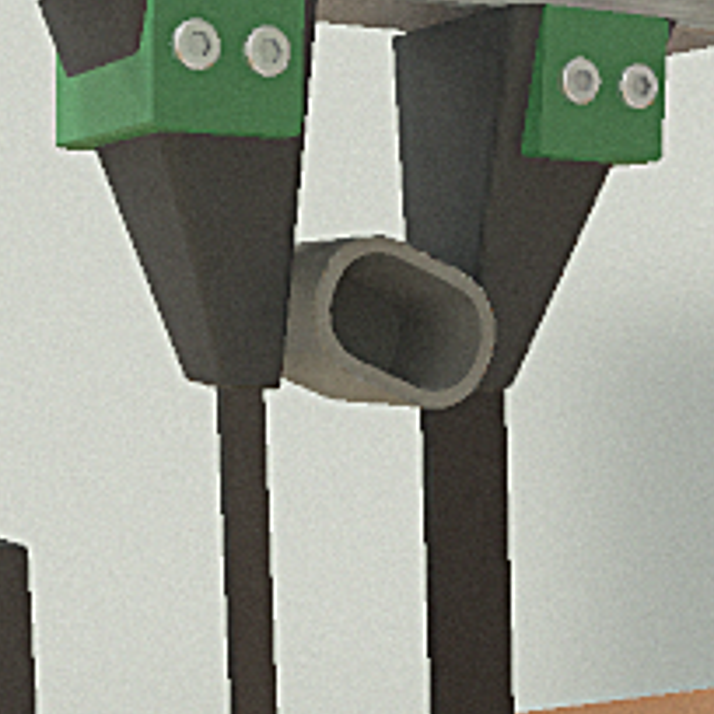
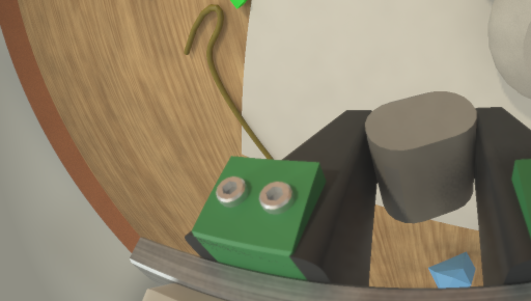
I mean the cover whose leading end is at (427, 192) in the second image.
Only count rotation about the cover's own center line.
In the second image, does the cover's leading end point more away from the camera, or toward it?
away
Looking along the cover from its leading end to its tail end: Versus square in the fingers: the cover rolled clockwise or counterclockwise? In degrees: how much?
22 deg clockwise
